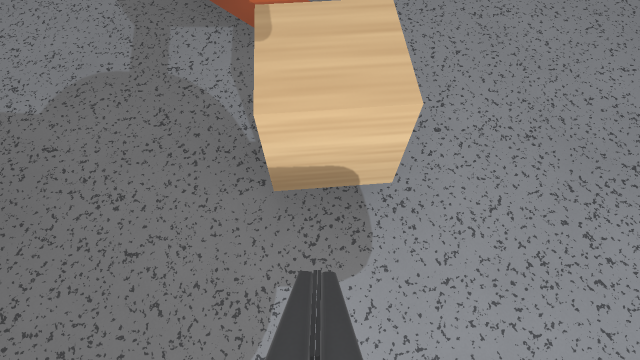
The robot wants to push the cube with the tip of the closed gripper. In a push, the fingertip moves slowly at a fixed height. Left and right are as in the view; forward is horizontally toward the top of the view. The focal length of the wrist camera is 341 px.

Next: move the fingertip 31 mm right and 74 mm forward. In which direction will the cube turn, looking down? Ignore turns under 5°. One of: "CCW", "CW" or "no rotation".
CCW

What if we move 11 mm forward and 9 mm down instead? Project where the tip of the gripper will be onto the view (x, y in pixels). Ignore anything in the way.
(317, 252)

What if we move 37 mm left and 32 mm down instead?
(214, 300)

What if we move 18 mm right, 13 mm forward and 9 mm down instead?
(375, 244)

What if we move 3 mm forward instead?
(317, 268)
